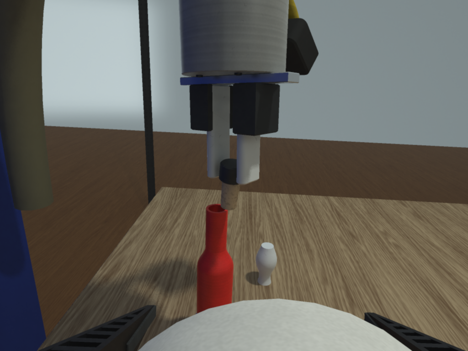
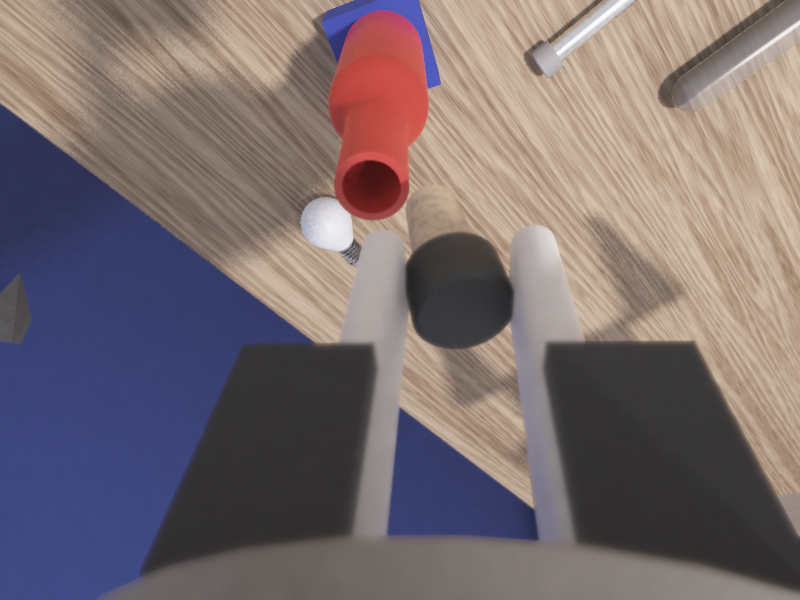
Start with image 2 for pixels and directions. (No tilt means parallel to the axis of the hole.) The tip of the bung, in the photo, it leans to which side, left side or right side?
left

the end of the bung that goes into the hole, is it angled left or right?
left

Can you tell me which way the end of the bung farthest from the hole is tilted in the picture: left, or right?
Right

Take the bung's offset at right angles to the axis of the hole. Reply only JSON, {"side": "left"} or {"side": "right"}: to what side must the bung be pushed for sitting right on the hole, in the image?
{"side": "left"}

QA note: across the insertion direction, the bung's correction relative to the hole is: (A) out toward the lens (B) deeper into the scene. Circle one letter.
A

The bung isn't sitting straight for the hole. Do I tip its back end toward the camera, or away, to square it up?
Toward

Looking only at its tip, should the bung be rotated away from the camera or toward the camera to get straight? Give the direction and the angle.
Away from the camera, 2°
